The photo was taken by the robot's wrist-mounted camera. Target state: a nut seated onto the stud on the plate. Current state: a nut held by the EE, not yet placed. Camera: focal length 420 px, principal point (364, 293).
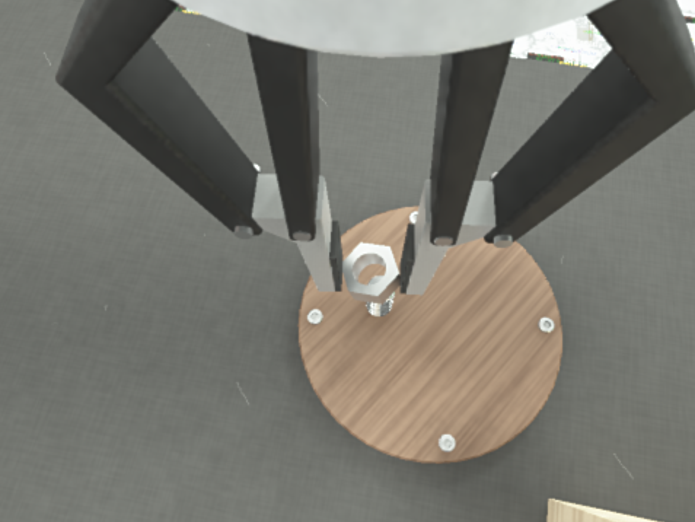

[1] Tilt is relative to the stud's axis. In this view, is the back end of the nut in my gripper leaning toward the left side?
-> Yes
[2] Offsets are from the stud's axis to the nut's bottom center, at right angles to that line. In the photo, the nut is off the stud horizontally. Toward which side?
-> The left side
